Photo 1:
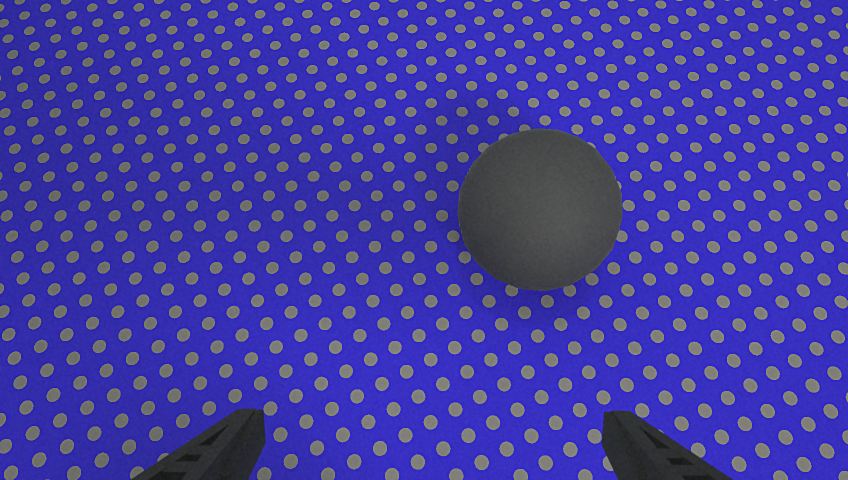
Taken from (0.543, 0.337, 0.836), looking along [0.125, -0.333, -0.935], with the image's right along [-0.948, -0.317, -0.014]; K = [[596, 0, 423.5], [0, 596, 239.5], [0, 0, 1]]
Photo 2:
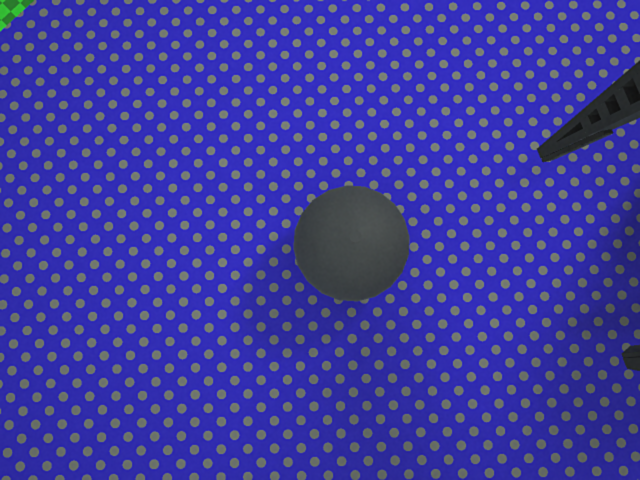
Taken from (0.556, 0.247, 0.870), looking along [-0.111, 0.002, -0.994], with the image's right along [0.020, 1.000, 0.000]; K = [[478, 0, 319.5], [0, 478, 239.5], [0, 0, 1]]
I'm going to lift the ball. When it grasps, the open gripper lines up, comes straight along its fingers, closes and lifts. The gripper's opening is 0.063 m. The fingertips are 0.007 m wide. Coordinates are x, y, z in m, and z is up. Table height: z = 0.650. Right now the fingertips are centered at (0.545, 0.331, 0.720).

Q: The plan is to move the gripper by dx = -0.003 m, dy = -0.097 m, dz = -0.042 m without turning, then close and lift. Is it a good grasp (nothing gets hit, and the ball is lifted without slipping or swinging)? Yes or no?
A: No
